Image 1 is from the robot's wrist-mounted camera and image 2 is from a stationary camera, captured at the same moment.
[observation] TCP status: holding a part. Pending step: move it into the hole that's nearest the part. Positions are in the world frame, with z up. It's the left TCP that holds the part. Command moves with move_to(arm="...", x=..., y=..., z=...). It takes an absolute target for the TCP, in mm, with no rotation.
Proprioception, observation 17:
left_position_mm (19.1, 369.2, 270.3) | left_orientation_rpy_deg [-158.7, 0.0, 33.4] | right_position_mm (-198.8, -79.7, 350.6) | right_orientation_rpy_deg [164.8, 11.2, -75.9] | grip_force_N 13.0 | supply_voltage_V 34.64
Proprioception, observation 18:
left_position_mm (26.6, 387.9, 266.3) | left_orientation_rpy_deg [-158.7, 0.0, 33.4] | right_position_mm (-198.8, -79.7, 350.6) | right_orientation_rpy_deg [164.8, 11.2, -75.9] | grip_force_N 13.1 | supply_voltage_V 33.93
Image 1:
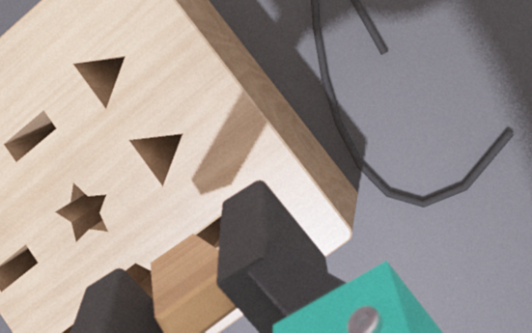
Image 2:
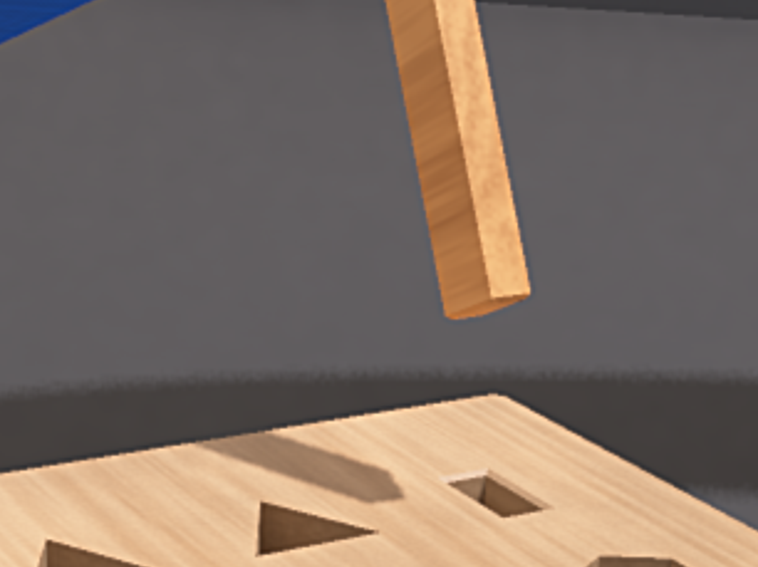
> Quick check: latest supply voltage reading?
33.93 V
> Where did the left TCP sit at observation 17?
(19.1, 369.2, 270.3)
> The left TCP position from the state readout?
(26.6, 387.9, 266.3)
